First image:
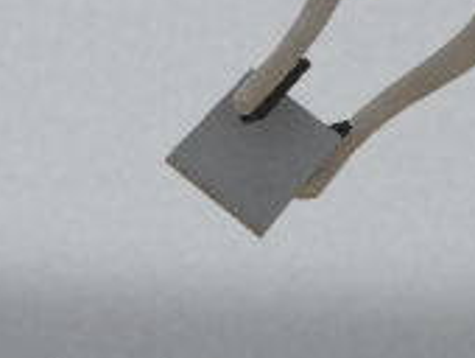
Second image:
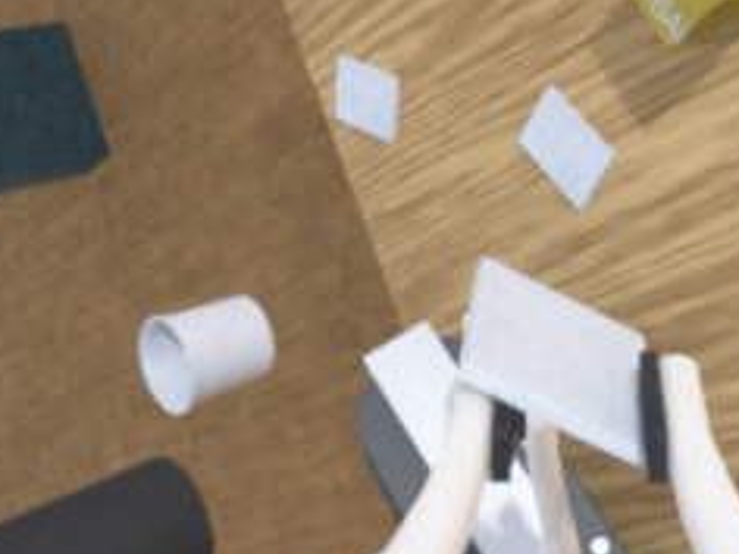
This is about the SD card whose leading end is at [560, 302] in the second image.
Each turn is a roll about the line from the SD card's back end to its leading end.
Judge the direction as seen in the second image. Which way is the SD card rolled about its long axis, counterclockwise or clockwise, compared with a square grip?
Clockwise

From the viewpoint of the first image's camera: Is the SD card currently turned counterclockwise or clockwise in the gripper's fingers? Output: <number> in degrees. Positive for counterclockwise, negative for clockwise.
28

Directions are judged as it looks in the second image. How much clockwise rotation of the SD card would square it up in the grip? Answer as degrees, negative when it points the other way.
-28
